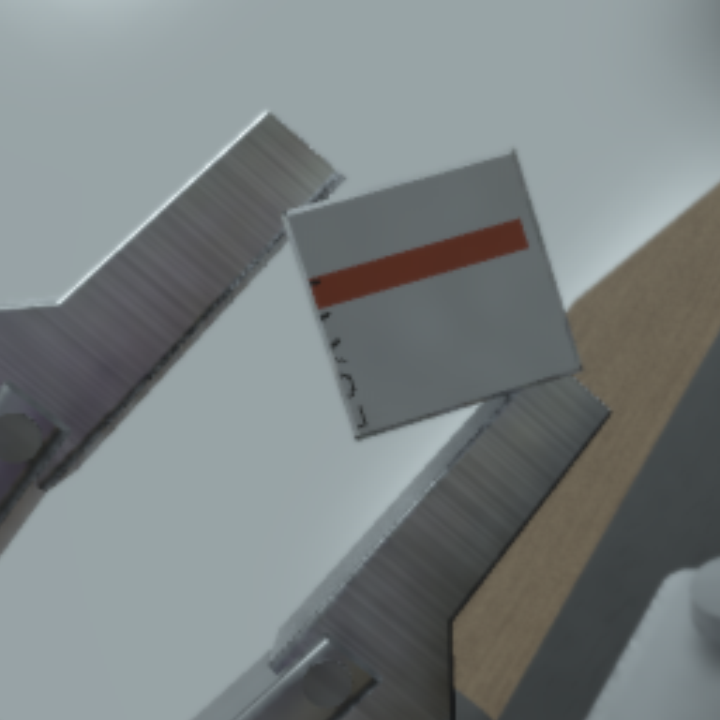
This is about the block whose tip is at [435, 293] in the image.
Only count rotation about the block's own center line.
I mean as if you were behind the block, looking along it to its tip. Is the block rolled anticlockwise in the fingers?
Yes
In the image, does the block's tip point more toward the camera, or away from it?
Toward
